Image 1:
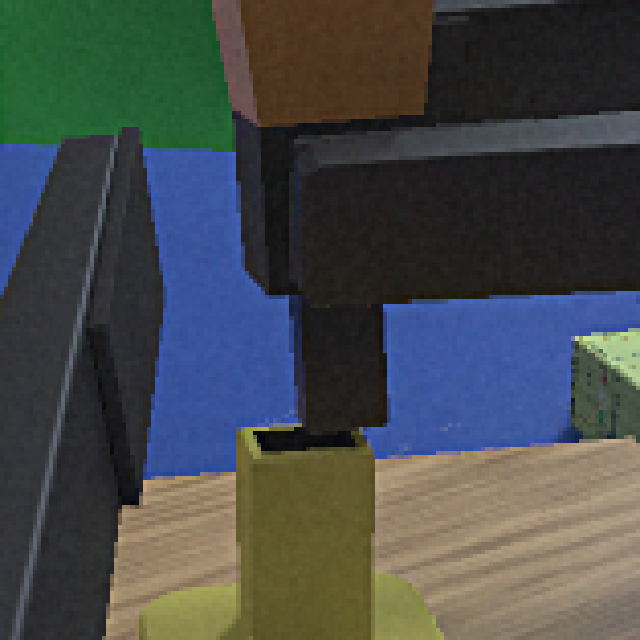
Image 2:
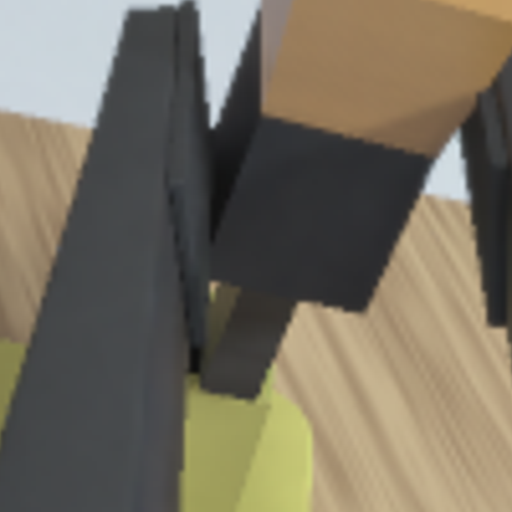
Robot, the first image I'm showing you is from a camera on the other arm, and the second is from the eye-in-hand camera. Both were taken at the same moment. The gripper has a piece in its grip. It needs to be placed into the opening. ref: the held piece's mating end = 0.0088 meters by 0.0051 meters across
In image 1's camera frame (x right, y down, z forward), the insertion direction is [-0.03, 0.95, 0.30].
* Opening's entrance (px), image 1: [304, 438]
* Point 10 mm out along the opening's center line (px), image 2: [248, 261]
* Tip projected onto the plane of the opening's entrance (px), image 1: [342, 434]
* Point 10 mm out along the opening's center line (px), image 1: [304, 347]
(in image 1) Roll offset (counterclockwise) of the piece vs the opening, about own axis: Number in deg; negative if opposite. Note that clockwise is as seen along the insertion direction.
2
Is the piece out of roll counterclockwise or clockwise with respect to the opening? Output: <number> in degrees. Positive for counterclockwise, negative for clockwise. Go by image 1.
2
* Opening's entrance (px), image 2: [225, 339]
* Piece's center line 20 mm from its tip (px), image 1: [332, 236]
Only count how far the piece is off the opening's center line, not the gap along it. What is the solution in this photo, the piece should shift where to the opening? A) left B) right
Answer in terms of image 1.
A
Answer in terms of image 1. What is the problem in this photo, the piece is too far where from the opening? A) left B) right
B
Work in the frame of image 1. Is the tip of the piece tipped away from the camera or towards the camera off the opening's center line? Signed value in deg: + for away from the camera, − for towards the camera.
-4
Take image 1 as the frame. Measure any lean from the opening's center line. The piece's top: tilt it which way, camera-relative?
Toward the camera.
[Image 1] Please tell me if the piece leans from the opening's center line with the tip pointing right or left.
Right
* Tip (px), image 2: [227, 363]
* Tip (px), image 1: [342, 423]
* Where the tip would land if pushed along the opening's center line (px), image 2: [224, 372]
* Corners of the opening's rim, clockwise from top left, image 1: [251, 431], [345, 423], [357, 446], [261, 454]
